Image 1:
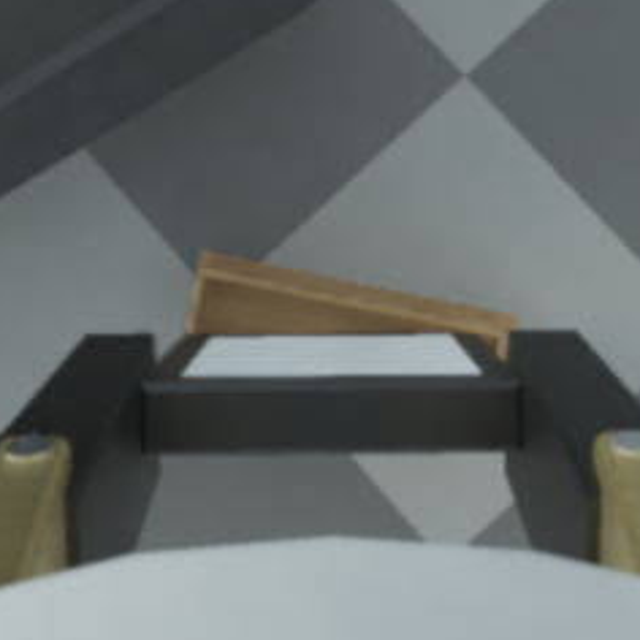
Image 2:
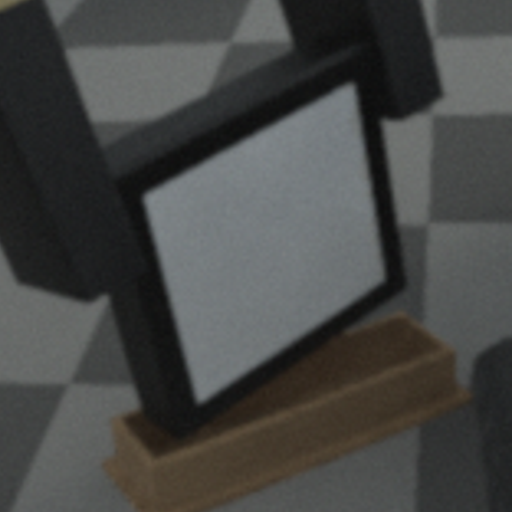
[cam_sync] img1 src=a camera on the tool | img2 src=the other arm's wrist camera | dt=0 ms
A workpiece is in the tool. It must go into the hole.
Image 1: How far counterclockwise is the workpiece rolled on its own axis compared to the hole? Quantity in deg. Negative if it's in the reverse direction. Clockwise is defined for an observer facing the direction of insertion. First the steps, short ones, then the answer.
Across its leading end, its midline runs from (193, 360) to (468, 358)
Matched to the hole, that would run from (196, 333) to (466, 386)
So it's rolled about 12° counterclockwise
Answer: 12
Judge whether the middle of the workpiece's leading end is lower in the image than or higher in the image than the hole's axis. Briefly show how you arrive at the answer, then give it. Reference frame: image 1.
Leading end at (331, 359), hole at (341, 342)
Gap along the axis ≈ 3.3 mm
Pushed straight in, it lands at (333, 356)
Its miss has a component of 14.2 px toward the bottom of the picture
Scale that way ≈ 6.03 px/mm
Offset = 14.2 / 6.03 = 2.4 mm
Answer: Lower
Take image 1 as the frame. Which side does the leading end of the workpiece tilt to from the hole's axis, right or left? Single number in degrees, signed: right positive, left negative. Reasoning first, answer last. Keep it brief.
Leading end at (331, 359)
30 mm back along its center line: (331, 396)
If it were straight, that would be at (306, 389)
The difference has a component of 25.0 px right
At about 7.33 px/mm, that's 25.0 / 7.33 = 3.4 mm
Its rear end leans asin(3.4 / 30) = 7° that way, so its leading end points left
Answer: -7
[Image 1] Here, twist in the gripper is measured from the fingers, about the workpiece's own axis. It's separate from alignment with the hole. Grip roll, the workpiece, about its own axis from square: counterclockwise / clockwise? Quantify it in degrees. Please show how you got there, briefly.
Across its leading end, its midline runs from (193, 360) to (468, 358)
Square in the fingers, that would run from (193, 360) to (468, 358)
So it's rolled about 0°
Answer: 0 deg
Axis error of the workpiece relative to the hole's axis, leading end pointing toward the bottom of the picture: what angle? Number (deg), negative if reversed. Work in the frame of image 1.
-2
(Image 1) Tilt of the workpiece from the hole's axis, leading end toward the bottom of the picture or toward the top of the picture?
Up
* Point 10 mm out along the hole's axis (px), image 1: (334, 350)
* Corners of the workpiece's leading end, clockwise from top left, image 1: (193, 339), (468, 336), (469, 380), (193, 382)
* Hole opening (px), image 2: (287, 382)
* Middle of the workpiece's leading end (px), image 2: (282, 355)
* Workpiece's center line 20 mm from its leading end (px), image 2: (258, 244)
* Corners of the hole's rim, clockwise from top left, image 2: (120, 417), (400, 315), (445, 347), (155, 459)
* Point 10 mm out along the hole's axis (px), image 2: (282, 326)
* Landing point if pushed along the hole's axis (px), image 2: (283, 373)
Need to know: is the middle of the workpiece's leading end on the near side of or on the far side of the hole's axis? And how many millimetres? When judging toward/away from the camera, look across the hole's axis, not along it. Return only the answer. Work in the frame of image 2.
2.7 mm to the far side
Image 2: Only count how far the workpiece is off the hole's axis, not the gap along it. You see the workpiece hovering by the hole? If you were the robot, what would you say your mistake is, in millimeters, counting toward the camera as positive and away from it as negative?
-2.7 mm
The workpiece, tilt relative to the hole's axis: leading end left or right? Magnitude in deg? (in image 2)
6 deg right
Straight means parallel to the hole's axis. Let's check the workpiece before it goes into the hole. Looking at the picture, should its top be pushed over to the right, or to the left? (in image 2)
Right
